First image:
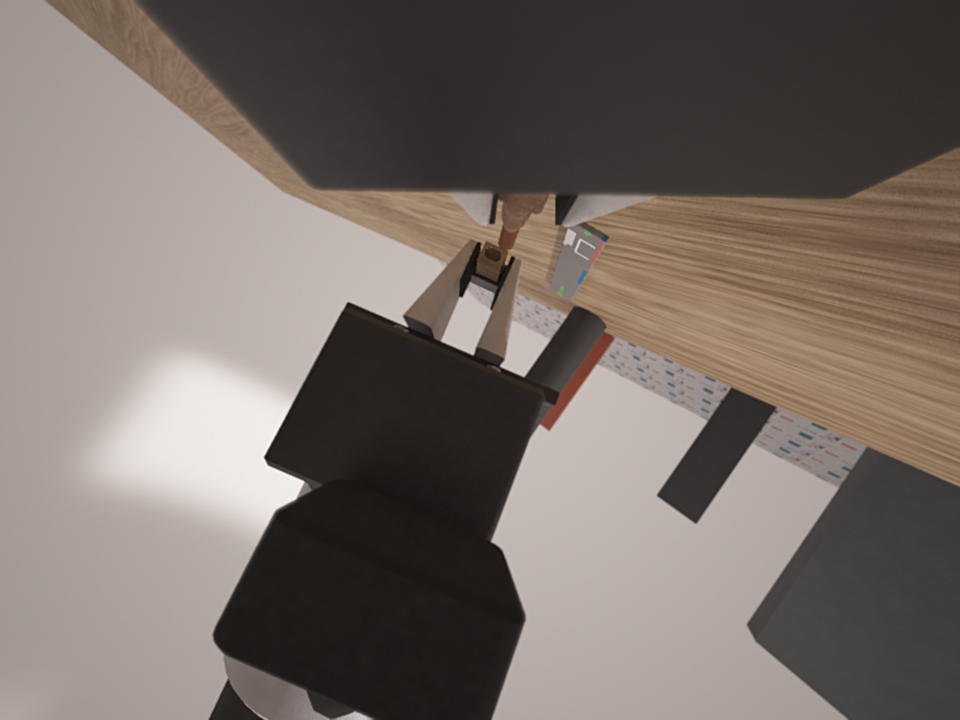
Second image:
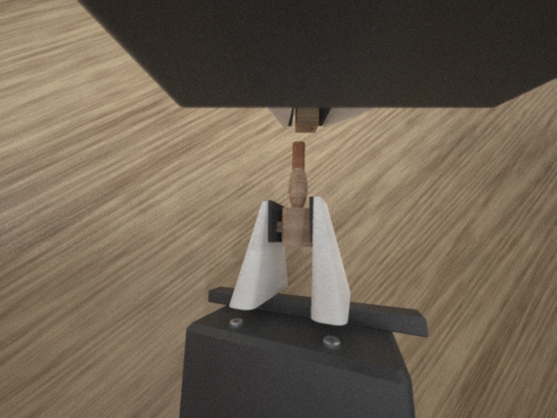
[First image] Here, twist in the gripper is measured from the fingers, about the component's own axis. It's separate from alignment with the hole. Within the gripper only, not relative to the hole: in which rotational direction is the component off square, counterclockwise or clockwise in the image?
Clockwise
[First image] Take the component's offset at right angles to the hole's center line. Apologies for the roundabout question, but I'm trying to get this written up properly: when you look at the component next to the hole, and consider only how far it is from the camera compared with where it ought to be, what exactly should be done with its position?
Move it closer to the camera
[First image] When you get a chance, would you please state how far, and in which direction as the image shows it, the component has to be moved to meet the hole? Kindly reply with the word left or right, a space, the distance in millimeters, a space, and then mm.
left 3.7 mm
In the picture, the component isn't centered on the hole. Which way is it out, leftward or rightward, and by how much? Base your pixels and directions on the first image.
Rightward, 3.7 mm
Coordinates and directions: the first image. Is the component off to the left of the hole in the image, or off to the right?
It's off to the right.
